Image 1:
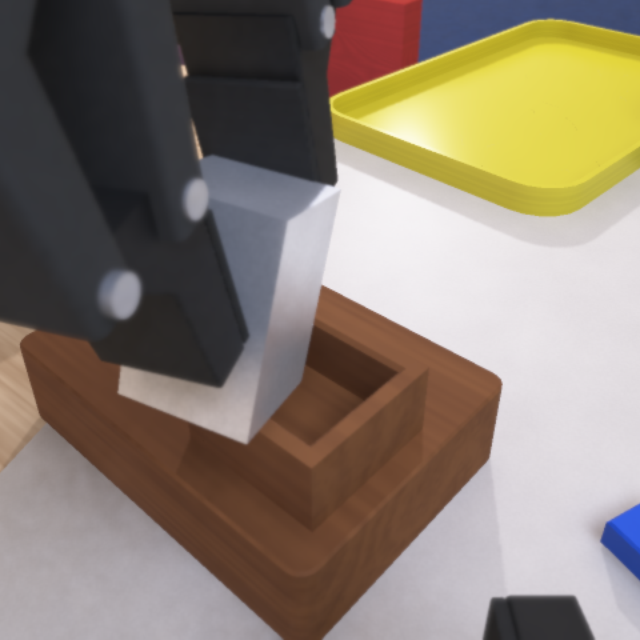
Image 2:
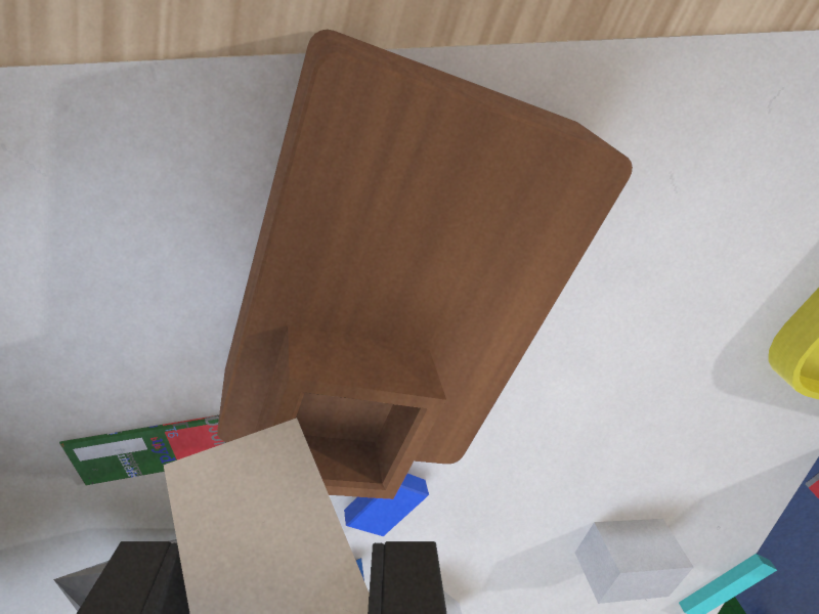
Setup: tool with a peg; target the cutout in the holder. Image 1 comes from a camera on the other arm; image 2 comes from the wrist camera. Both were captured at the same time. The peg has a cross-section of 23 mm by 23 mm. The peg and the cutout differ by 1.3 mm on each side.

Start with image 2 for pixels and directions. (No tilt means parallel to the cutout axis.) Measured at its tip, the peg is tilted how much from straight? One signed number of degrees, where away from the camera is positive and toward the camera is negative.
-5°
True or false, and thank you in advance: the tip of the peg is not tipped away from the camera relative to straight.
True
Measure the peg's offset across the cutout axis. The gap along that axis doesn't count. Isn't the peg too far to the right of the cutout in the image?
No
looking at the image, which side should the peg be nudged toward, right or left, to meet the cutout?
right
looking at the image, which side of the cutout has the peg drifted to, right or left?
left
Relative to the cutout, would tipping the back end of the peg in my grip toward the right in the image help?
No
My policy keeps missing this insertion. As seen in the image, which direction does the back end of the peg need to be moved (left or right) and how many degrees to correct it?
Left, 16 degrees
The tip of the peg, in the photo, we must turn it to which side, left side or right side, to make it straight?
right
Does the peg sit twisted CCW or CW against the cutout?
It sits twisted 21° CCW.
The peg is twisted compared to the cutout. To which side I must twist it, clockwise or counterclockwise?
Clockwise
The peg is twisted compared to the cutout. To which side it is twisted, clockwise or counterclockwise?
Counterclockwise
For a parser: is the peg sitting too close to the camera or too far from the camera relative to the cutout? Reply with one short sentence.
It is too close to the camera.
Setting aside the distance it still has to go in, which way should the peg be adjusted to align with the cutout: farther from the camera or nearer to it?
Farther
